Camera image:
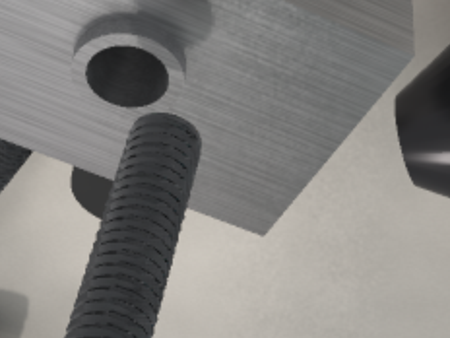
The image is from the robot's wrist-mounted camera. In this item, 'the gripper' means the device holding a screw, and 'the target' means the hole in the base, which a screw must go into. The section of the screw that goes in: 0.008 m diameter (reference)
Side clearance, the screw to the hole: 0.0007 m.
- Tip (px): (166, 137)
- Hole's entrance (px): (127, 77)
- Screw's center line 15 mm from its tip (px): (135, 244)
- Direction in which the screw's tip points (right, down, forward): [0.22, -0.73, 0.65]
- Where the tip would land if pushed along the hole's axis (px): (175, 72)
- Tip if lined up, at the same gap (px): (115, 141)
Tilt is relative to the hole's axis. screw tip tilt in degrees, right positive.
6
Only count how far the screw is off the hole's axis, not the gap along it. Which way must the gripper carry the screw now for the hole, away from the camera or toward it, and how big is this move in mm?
Away from the camera, 1.9 mm.
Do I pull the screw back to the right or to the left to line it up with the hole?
left
